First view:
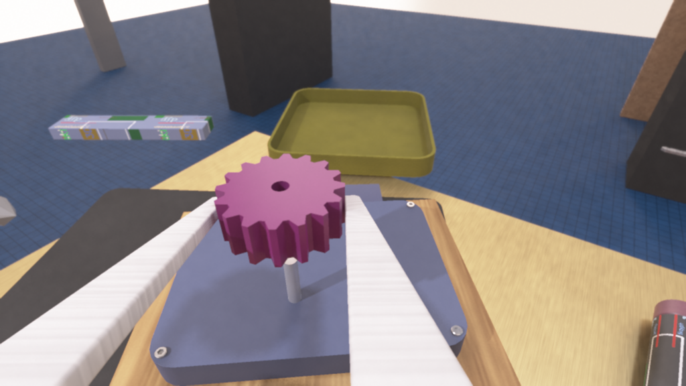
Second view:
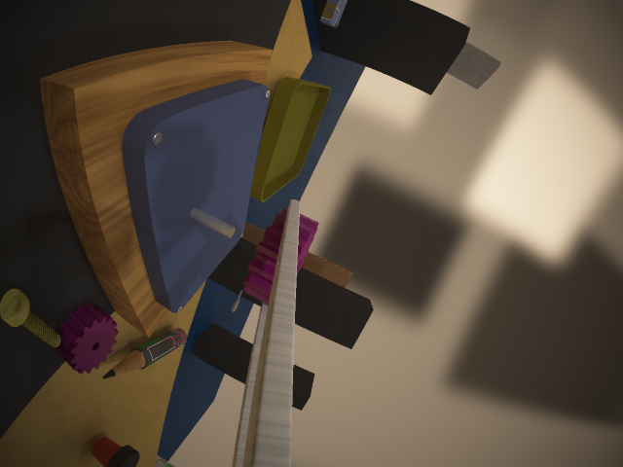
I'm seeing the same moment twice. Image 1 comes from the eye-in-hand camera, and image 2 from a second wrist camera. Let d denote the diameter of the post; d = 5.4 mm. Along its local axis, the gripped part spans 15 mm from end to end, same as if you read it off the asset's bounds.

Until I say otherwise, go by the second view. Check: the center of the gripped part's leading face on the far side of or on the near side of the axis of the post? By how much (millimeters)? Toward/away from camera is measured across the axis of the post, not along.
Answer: 0 mm

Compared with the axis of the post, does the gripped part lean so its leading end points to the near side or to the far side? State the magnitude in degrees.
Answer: 0°

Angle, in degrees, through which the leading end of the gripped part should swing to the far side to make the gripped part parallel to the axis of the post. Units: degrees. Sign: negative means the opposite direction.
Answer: 0

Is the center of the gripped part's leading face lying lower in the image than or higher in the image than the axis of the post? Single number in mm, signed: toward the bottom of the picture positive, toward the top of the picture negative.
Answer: 0

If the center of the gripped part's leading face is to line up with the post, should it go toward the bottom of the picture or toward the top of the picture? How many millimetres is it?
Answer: 0 mm
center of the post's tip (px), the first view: (289, 259)
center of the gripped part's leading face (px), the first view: (285, 222)
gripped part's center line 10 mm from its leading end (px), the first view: (282, 198)
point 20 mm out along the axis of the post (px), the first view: (284, 217)
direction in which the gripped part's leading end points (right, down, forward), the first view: [0.01, 0.81, 0.59]
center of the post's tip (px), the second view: (231, 232)
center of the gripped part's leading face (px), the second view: (267, 250)
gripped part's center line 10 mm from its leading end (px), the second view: (287, 260)
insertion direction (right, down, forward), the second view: [-0.90, -0.43, 0.06]
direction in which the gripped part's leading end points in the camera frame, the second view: [-0.90, -0.43, 0.06]
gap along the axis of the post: 18 mm
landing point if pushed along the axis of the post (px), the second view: (231, 232)
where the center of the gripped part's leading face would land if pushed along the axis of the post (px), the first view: (289, 259)

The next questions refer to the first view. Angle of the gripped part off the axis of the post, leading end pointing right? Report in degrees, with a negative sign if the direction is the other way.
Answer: 0

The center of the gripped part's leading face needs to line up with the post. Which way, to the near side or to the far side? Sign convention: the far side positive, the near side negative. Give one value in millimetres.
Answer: 0

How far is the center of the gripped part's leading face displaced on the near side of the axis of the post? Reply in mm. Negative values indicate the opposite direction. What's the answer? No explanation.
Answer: 0
